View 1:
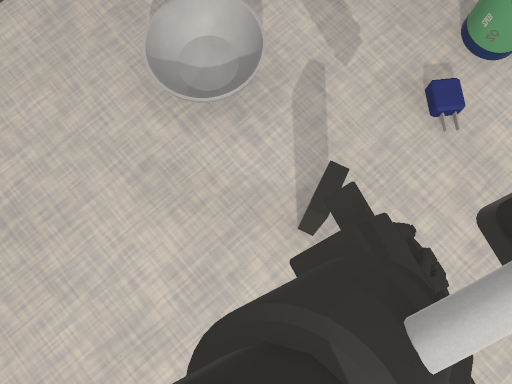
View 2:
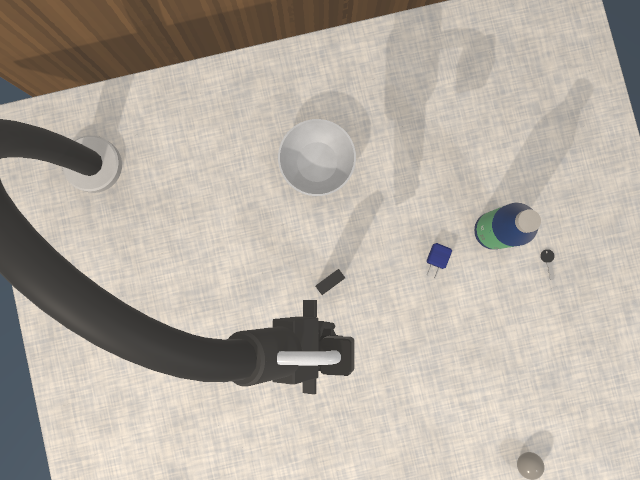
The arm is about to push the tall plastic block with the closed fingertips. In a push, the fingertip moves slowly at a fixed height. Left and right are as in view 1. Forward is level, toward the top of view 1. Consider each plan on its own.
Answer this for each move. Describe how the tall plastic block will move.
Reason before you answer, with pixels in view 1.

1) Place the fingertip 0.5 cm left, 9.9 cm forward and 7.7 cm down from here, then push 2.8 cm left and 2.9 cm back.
Center of mass: (320, 202)
Path: (369, 150) to (335, 185)
The push is 9.0 cm up, and the edge of the base is 2.2 cm past the center of mass.
Tipping takes table friction over about 0.2, and most tables have more.
Answer: It starts to tip over.

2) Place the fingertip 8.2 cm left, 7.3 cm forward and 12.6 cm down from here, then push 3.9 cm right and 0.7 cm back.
Center of mass: (320, 202)
Path: (272, 196) to (315, 203)
The push is 4.1 cm up, and the edge of the base is 1.0 cm past the center of mass.
Tipping takes table friction over about 0.2, and most tables have more.
Answer: It starts to tip over.
